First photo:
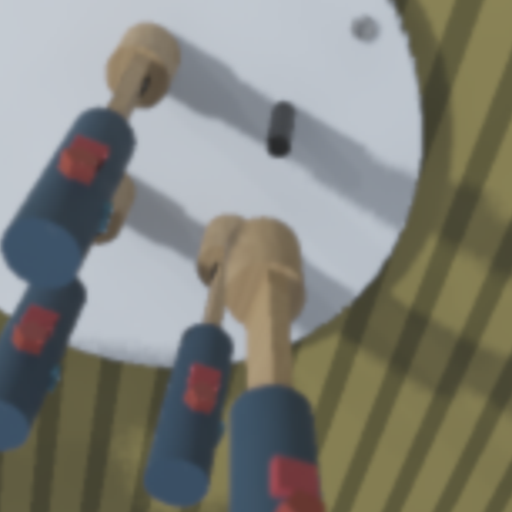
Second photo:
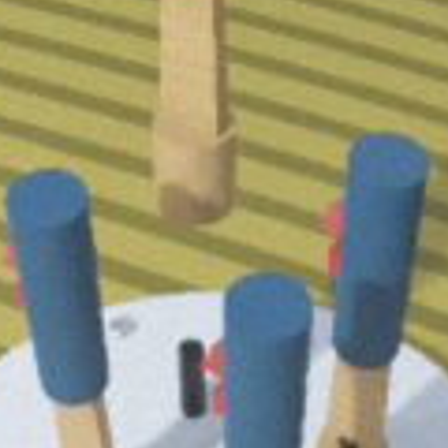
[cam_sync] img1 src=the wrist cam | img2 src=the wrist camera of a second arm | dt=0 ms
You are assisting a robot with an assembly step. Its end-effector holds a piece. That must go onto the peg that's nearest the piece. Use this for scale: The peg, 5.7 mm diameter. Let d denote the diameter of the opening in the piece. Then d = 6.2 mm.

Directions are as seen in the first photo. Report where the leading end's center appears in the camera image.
(263, 249)
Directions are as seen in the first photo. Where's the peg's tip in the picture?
(278, 147)
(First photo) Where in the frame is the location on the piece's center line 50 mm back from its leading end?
(271, 422)
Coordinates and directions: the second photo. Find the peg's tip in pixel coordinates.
(190, 347)
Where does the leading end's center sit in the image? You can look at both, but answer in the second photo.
(195, 201)
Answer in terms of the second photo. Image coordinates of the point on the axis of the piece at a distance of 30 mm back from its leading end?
(193, 56)
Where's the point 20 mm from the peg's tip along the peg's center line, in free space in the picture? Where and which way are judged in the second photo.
(187, 281)
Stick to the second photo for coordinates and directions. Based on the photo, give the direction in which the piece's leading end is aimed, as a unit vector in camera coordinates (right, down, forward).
[0.01, 0.65, 0.76]
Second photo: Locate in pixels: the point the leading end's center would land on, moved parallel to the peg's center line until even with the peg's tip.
(200, 348)
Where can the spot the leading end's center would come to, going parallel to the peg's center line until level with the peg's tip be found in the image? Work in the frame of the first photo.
(278, 156)
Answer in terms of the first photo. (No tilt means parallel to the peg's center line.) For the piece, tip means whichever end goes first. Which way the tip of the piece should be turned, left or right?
It should be turned to the right.
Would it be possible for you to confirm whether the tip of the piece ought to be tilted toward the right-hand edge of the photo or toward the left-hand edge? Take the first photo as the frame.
It ought to be tilted toward the right-hand edge.
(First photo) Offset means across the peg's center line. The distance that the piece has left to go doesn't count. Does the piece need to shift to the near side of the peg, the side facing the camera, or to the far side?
near
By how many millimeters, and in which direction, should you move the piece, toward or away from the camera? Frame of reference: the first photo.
2.0 mm toward the camera
